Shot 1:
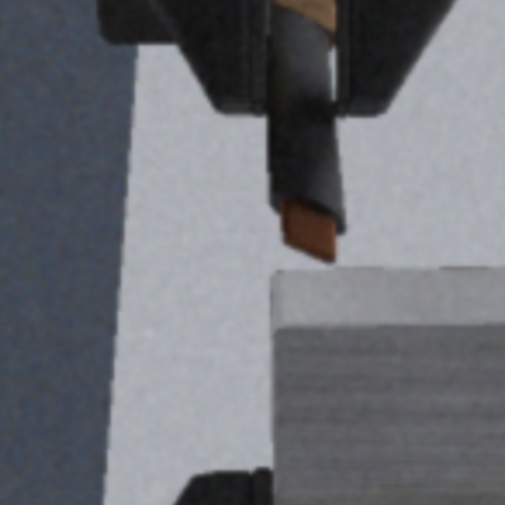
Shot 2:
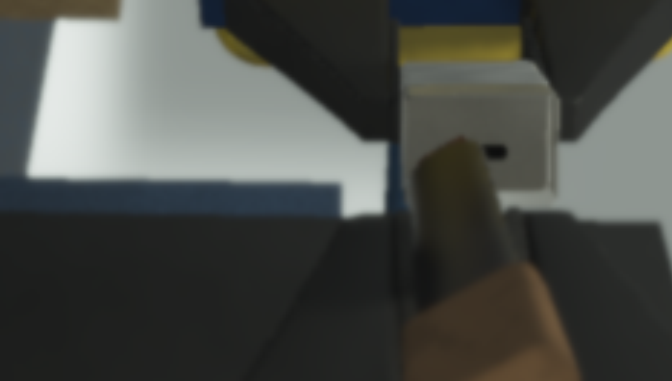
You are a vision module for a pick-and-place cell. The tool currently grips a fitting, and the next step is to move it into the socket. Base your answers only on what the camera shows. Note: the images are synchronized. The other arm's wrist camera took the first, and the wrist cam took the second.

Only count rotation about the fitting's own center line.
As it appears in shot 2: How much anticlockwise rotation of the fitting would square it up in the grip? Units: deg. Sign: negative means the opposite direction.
-31
